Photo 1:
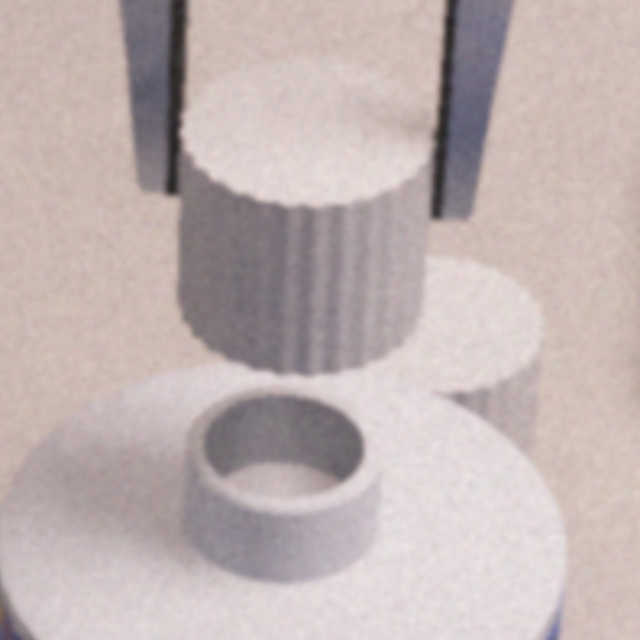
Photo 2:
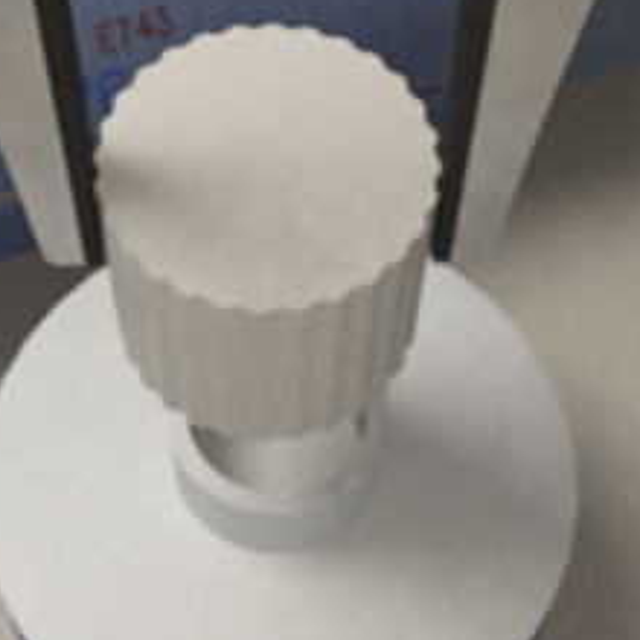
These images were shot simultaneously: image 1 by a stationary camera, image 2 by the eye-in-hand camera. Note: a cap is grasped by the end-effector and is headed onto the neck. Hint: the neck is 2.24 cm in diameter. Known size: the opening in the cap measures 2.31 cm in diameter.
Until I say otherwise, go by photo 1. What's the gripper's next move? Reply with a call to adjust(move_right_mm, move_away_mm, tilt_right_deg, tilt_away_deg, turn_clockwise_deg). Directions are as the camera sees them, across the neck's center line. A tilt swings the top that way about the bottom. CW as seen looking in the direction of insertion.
adjust(-1.0, 0.1, 0, -1, 0)
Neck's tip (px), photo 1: [284, 445]
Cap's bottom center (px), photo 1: [300, 300]
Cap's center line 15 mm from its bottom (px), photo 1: [305, 190]
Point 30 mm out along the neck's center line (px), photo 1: [294, 233]
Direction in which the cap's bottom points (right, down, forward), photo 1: [0.02, 0.75, 0.67]
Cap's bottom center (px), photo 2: [266, 306]
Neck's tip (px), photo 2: [276, 410]
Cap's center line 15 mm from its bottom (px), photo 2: [266, 216]
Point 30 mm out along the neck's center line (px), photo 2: [277, 253]
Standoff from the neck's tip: 21 mm
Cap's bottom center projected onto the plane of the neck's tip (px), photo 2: [267, 410]
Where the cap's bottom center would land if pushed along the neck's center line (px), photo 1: [293, 446]
